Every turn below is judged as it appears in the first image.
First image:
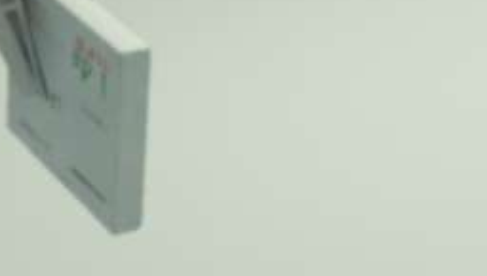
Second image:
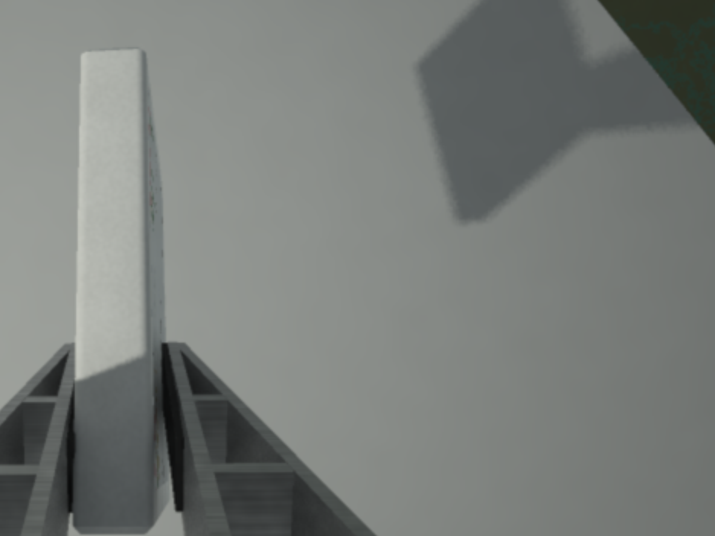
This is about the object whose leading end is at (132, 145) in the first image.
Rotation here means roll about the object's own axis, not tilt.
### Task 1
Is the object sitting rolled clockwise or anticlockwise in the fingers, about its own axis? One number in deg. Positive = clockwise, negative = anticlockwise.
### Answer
6
